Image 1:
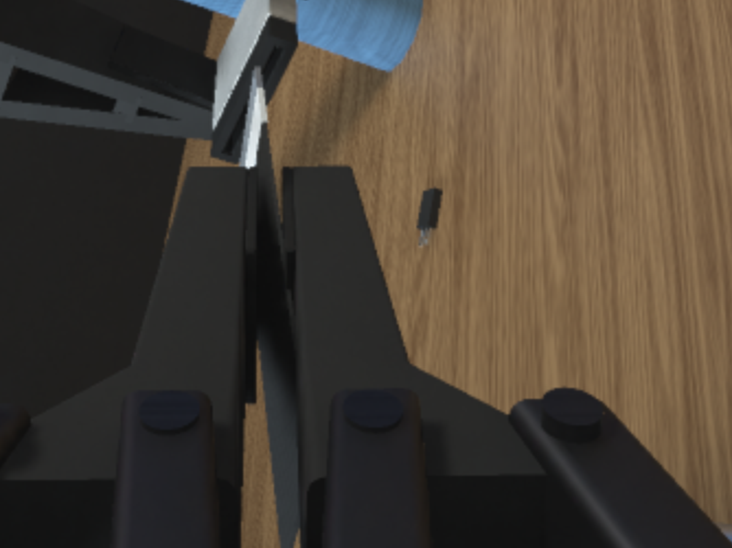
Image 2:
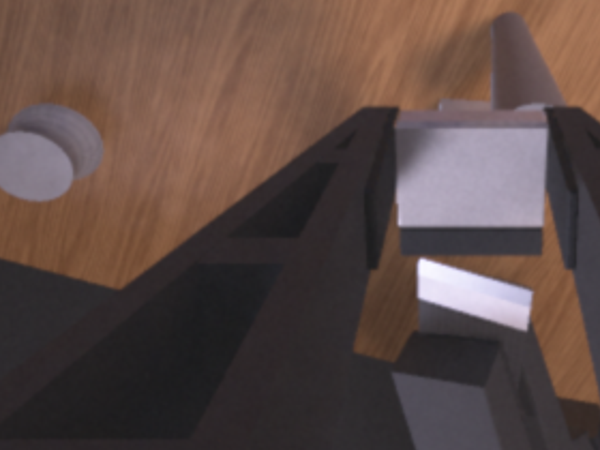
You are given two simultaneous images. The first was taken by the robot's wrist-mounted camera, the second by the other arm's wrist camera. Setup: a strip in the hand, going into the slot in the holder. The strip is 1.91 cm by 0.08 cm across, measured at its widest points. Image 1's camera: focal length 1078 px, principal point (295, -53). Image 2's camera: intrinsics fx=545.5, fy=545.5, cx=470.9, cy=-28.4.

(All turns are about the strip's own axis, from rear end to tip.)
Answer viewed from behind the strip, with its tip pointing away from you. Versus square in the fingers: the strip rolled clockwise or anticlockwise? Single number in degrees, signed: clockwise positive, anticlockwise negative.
7

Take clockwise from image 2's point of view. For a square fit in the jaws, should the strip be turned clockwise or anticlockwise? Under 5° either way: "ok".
clockwise

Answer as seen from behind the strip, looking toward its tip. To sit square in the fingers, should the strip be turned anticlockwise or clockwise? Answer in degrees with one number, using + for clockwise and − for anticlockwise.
-7
